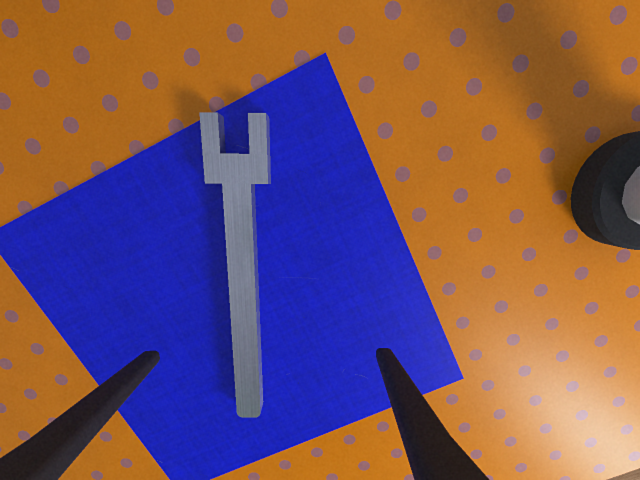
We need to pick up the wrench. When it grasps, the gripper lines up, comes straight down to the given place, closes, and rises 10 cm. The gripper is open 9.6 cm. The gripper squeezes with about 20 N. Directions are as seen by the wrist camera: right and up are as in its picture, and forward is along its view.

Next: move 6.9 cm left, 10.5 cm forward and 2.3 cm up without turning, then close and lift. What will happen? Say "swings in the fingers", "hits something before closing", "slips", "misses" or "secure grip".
secure grip

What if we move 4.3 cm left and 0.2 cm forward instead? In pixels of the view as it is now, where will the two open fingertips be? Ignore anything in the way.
[67, 354] and [280, 351]

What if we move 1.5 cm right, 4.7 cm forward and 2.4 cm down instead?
[228, 363] and [384, 361]
